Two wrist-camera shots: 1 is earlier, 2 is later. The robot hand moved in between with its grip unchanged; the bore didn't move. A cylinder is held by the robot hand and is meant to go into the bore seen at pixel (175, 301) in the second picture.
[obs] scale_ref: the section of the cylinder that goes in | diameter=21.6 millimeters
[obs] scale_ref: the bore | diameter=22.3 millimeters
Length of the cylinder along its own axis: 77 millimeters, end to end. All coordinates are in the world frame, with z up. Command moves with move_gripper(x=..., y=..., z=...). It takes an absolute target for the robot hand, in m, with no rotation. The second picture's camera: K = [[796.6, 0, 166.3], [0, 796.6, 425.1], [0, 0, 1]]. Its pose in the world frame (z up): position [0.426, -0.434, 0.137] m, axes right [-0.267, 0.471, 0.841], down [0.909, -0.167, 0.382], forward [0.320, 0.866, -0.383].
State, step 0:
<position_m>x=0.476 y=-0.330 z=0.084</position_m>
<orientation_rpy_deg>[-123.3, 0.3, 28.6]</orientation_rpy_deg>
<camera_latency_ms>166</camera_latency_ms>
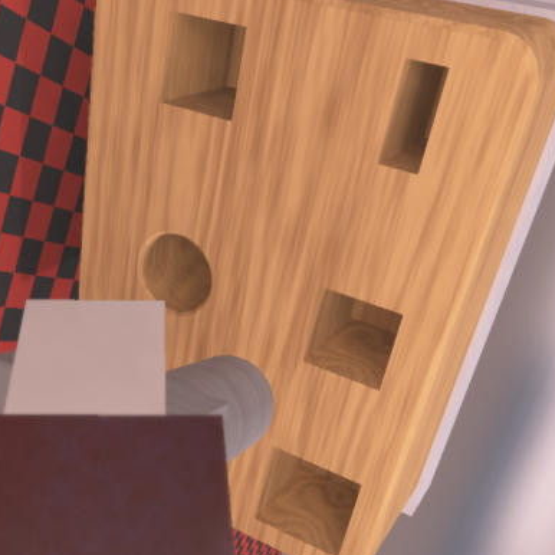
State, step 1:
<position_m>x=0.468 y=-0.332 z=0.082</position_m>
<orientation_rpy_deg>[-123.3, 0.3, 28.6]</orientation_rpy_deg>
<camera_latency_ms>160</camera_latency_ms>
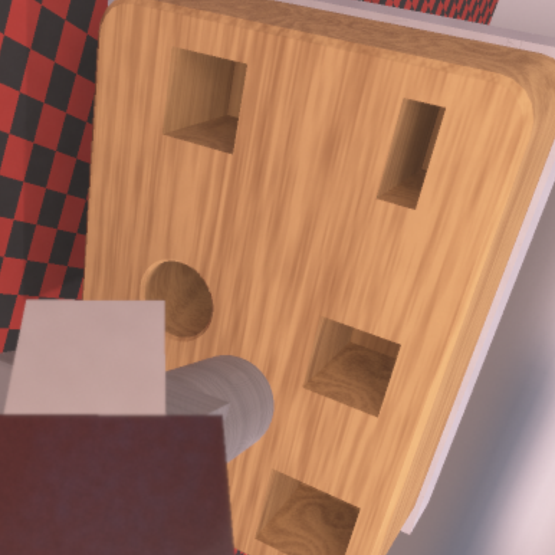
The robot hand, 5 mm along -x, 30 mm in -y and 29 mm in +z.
move_gripper(x=0.463, y=-0.362, z=0.111)
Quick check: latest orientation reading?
[-123.3, 0.3, 28.6]
